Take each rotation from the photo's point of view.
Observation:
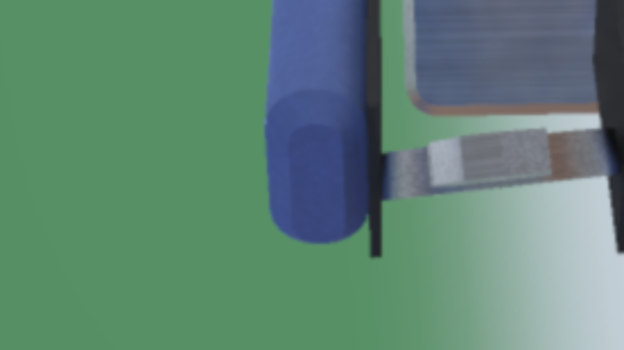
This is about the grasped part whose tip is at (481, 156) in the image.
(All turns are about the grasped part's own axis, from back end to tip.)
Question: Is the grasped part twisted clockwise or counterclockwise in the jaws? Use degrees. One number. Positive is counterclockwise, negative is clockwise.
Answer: 6
